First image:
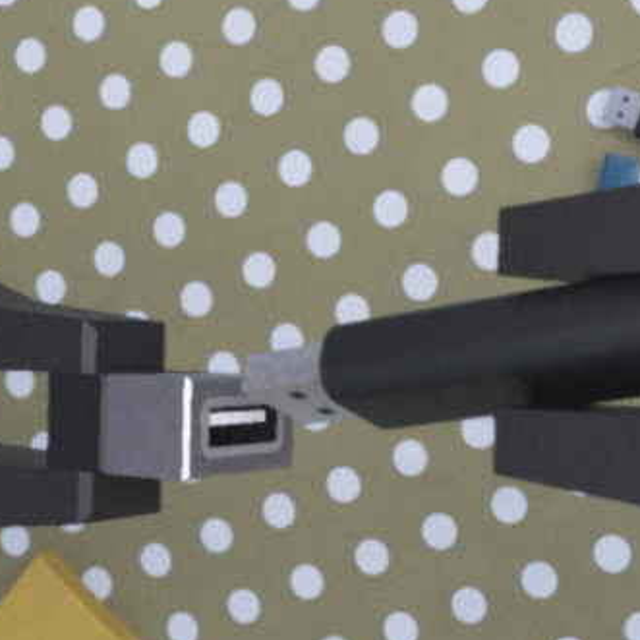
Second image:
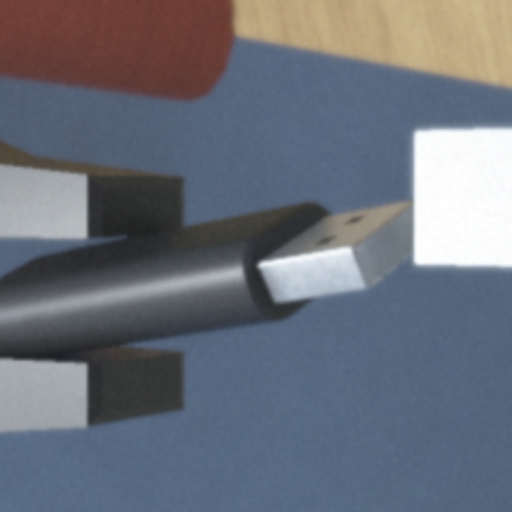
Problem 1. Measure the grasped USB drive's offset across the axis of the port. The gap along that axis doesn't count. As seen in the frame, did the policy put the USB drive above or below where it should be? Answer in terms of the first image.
Above
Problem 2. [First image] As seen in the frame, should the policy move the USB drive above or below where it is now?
Below
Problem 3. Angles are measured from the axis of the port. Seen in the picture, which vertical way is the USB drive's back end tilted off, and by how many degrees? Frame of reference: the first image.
Up, 9°
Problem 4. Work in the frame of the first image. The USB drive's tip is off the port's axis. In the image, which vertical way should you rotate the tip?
Up
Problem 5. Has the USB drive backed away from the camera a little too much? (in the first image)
No
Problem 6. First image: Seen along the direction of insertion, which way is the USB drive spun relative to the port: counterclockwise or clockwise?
It's spun clockwise.
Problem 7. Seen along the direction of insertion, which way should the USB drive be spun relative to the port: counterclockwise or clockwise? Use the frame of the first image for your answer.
It should be spun counterclockwise.
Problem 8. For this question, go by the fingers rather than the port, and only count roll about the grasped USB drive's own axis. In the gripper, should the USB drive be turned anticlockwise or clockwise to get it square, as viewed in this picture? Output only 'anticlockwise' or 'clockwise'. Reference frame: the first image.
anticlockwise
